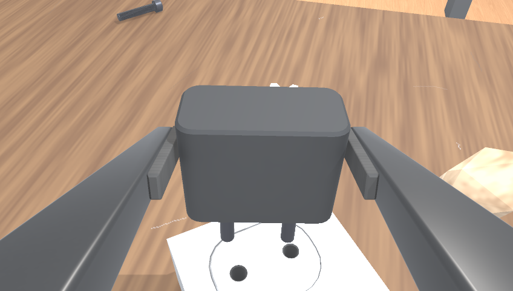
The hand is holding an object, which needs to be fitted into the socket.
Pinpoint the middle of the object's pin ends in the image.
[257, 237]
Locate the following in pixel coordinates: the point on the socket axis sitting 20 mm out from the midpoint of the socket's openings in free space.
[266, 227]
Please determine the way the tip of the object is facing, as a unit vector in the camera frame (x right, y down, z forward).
[-0.02, 0.77, 0.64]
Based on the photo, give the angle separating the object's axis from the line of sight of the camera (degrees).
37
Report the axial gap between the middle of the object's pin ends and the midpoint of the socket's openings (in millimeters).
8.9
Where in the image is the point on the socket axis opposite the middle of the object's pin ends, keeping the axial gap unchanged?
[265, 247]
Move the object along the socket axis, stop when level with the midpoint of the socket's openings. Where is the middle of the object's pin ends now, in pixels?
[257, 252]
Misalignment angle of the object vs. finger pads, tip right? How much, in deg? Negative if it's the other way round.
-1
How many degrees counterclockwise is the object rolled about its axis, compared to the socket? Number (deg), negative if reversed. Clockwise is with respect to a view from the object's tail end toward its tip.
-25
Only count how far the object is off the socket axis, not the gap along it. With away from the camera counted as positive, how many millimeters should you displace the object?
-3.3 mm
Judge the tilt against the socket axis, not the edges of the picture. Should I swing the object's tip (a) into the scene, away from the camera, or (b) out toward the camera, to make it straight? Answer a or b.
a
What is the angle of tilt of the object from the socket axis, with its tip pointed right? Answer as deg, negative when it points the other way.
-1
